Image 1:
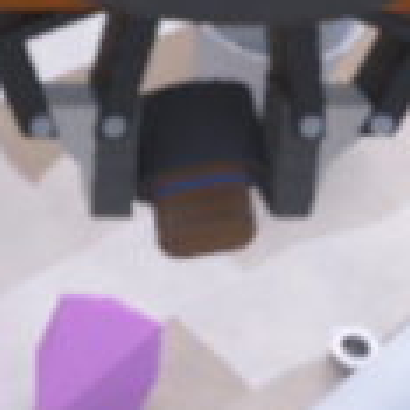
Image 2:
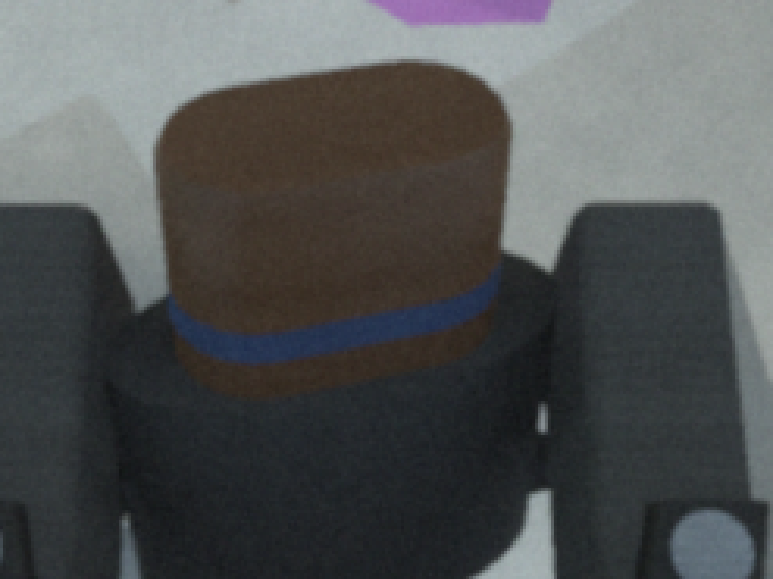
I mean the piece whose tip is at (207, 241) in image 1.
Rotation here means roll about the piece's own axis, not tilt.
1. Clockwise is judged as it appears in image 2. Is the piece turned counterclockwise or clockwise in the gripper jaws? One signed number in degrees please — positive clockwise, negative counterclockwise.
-16
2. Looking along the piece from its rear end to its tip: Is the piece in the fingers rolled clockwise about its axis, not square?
yes
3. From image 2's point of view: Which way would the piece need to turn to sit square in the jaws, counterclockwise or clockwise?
clockwise
